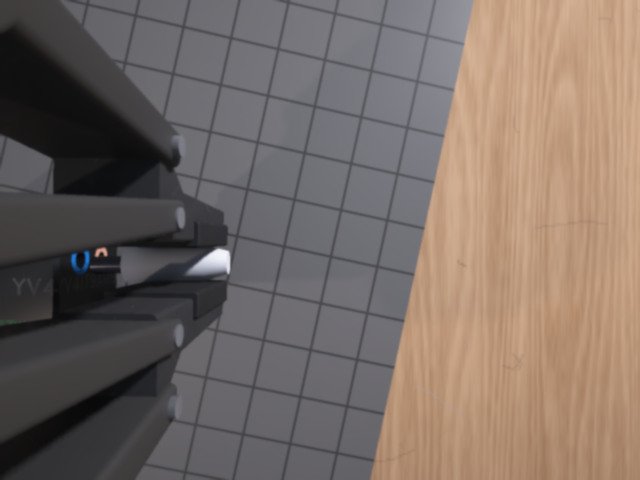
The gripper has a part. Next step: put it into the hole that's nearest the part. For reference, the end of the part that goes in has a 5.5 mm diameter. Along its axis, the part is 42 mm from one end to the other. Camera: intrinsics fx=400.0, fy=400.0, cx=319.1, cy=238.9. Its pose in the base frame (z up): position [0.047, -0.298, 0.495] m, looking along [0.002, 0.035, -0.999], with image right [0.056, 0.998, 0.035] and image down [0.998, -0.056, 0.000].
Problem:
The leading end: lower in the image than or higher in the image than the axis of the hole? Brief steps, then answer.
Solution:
Leading end at (91, 265), hole at (80, 259)
Gap along the axis ≈ 5.4 mm
Pushed straight in, it lands at (73, 265)
Its miss has a component of 5.8 px toward the bottom of the picture
Scale that way ≈ 3.19 px/mm
Offset = 5.8 / 3.19 = 1.8 mm
Answer: Lower
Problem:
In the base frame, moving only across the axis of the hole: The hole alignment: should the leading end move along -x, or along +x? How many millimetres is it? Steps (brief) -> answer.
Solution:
Move toward the bottom of the picture ≈ -1.8 mm, along [1.00, -0.07, 0.06]
Move to the far side ≈ 3.6 mm, along [0.06, 0.00, -1.00]
x: -1.8 × 1.0 + 3.6 × 0.06 = -1.6 mm
Answer: 1.6 mm -x
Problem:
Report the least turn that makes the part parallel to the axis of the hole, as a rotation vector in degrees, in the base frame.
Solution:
[2, 0, -2]
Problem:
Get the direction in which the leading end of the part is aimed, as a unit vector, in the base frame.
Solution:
[-0.04, -1.00, 0.04]
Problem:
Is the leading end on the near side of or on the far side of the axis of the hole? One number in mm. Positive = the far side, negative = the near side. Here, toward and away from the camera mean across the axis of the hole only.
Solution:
-3.6
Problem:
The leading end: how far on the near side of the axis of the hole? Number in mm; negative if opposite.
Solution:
3.6
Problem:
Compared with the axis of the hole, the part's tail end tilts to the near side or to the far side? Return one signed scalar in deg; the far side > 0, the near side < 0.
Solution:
2
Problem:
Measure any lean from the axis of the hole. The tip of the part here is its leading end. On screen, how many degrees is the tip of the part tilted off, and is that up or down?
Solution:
2°, down
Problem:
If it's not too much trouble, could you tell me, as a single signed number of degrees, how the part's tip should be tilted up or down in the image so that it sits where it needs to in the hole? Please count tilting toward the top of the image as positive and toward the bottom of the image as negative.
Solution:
+2°
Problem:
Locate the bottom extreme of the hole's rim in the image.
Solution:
(80, 268)
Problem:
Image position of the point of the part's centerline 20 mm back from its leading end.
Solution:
(157, 263)
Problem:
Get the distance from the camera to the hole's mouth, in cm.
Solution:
14.9 cm
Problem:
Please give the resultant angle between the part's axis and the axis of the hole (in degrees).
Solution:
3
